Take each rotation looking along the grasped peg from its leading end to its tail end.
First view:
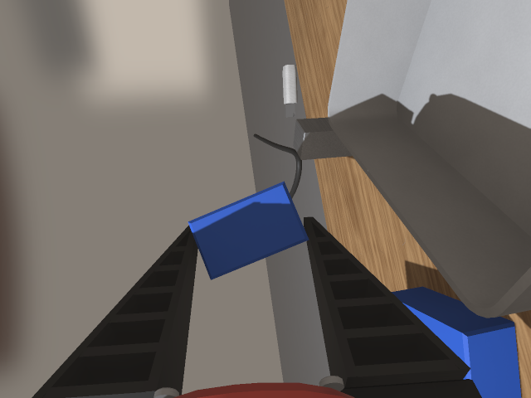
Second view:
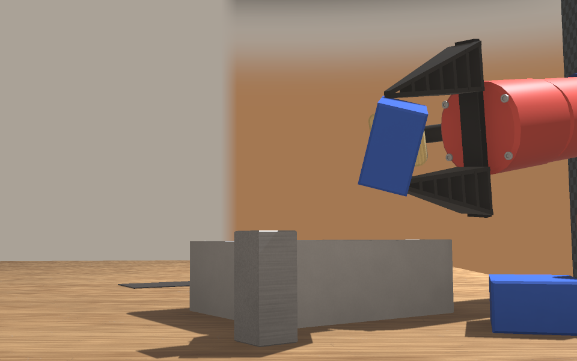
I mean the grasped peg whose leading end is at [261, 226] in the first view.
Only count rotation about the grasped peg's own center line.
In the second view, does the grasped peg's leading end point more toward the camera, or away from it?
toward
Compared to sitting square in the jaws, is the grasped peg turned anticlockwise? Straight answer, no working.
no
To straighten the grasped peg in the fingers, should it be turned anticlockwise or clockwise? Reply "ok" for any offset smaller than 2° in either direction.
anticlockwise
